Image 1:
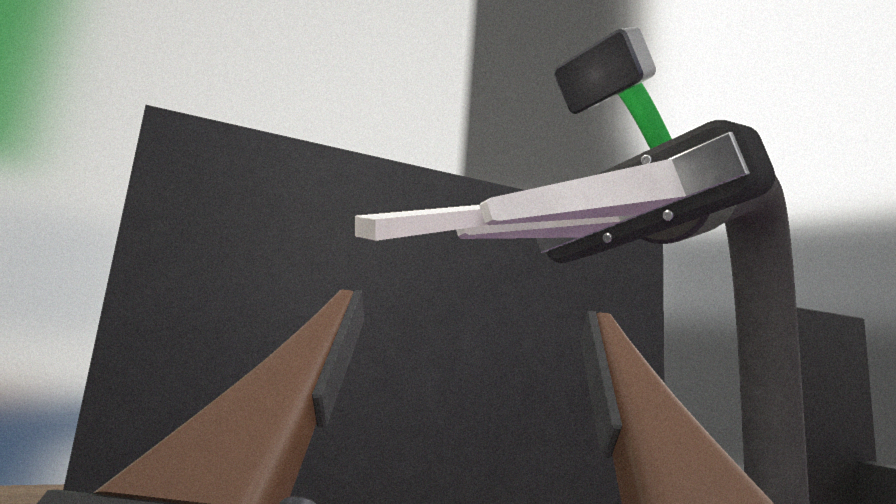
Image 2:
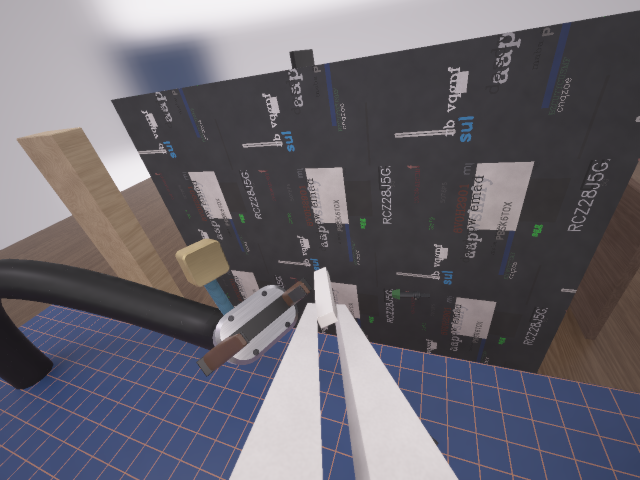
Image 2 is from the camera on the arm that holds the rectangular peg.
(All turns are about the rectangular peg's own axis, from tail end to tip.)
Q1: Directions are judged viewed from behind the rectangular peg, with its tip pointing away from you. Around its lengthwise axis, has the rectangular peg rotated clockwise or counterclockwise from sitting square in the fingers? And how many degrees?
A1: Counterclockwise, 27°

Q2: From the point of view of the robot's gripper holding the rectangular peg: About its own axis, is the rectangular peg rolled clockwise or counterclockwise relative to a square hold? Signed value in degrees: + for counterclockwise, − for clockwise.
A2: 27

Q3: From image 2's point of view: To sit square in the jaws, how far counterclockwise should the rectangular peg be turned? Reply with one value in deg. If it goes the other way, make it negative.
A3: -27

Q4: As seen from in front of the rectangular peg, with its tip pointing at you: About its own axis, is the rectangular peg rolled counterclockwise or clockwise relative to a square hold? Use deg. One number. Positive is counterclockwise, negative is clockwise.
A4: -27
